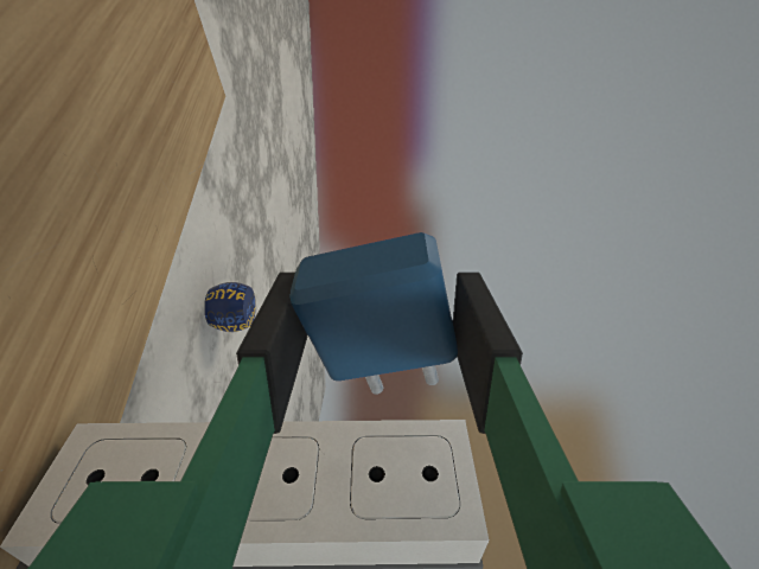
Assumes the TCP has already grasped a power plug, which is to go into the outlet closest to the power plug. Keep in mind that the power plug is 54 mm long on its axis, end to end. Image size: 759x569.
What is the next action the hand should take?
Tilt the power plug's tail end 14 deg right and 2 deg away from the camera, pivoting on its leading end. Move the power plug 2 mm right and 15 mm toward the camera. Then guide it straight in.

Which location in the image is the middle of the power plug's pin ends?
(404, 385)

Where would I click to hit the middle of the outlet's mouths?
(403, 473)

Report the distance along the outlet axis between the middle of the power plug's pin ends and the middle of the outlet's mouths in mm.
30 mm

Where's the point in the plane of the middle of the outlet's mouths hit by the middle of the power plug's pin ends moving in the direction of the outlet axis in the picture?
(401, 434)

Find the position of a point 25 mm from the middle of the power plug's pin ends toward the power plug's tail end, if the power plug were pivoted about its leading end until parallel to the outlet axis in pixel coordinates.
(408, 333)
